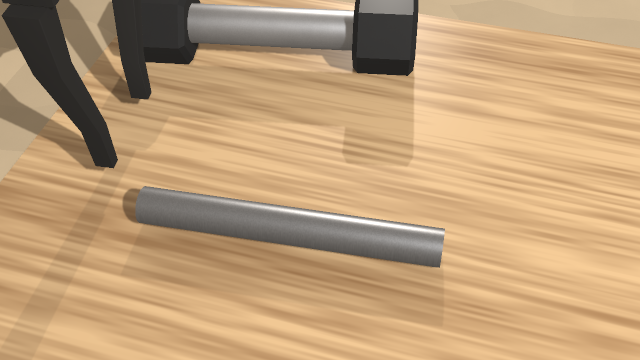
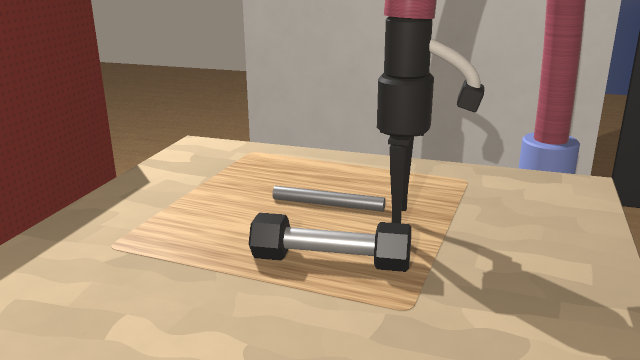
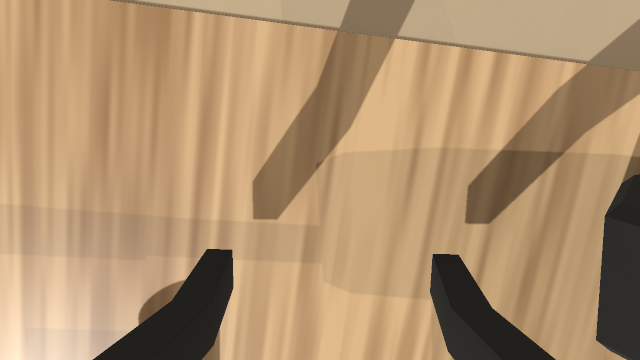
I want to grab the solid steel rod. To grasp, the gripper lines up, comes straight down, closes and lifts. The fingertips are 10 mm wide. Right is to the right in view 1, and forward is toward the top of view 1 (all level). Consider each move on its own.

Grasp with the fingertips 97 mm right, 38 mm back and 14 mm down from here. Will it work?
No.

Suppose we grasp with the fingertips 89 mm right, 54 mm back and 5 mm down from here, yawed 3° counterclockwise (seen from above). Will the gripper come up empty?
No

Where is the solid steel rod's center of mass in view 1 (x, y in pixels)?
[288, 225]

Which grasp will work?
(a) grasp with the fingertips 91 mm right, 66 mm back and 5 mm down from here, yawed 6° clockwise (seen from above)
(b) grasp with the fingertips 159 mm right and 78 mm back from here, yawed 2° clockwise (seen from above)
(a)

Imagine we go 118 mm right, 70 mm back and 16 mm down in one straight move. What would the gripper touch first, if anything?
The solid steel rod

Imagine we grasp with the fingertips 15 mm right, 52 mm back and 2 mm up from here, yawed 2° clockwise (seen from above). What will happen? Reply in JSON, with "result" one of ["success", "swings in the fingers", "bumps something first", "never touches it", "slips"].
{"result": "slips"}

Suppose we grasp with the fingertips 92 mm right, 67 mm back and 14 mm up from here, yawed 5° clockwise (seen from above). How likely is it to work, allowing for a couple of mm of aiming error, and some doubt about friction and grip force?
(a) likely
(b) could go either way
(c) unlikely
c

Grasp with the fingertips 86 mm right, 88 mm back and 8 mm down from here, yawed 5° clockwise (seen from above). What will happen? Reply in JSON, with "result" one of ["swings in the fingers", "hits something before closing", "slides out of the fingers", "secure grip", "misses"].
{"result": "hits something before closing"}

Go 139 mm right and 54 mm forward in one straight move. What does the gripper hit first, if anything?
The dumbbell
